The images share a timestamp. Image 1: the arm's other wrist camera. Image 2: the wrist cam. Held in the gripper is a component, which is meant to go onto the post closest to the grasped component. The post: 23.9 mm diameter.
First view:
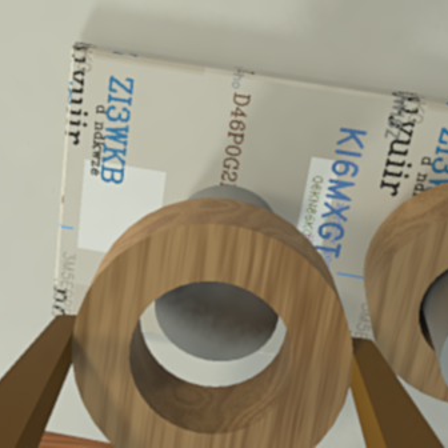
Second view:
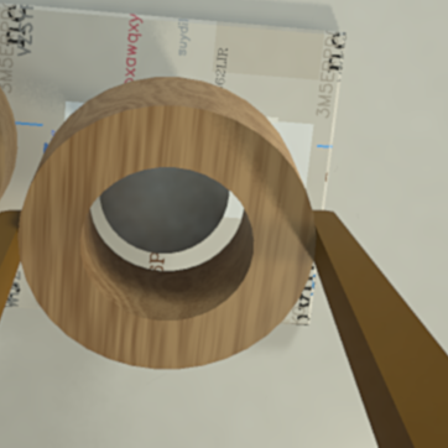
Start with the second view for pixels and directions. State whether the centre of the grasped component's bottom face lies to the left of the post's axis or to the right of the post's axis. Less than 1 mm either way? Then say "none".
none
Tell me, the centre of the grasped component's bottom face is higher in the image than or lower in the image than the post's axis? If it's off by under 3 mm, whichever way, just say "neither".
neither
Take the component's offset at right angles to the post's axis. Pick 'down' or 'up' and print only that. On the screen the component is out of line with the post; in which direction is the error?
down
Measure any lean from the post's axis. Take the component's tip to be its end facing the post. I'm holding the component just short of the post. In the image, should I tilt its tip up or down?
Down
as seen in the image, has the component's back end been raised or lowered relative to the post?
it's been lowered.
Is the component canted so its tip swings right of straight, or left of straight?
Right
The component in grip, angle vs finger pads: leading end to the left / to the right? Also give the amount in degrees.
0°
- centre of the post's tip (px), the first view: (216, 309)
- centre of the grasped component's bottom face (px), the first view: (213, 318)
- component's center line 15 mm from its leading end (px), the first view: (210, 356)
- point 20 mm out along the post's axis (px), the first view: (207, 377)
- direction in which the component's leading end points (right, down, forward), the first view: [0.07, -0.18, 0.98]
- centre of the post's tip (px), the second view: (164, 191)
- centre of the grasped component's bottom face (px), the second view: (167, 203)
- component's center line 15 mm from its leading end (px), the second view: (167, 244)
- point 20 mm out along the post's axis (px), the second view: (169, 222)
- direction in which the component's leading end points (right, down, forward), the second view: [0.00, -0.36, 0.93]
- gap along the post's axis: 0.45 cm
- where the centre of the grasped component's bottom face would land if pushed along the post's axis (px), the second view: (166, 197)
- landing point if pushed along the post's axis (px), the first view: (215, 304)
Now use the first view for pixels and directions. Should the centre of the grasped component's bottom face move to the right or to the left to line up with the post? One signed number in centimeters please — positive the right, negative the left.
0.03
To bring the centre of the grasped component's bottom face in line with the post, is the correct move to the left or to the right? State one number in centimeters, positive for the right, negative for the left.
0.03
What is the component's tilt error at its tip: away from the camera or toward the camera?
The tip is off by 11° away from the camera.
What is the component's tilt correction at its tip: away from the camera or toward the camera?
The tip needs 11° toward the camera.
